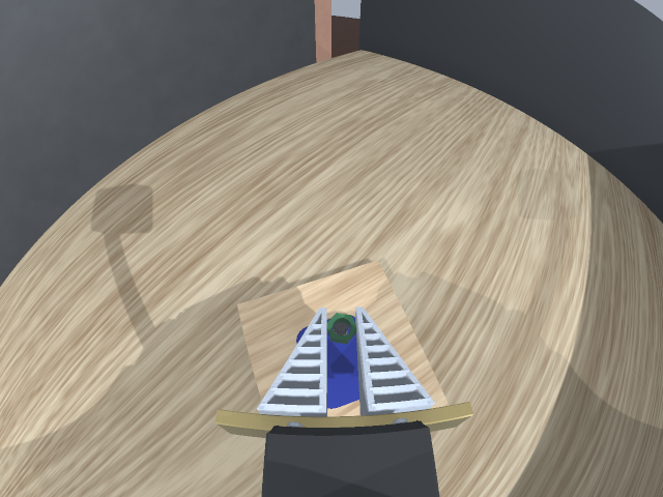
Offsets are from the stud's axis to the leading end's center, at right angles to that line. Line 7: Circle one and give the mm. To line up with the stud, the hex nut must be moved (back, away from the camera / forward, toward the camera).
Back, away from the camera, 4.9 mm
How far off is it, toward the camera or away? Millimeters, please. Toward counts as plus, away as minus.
+4.9 mm
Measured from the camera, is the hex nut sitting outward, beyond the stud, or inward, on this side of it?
Inward
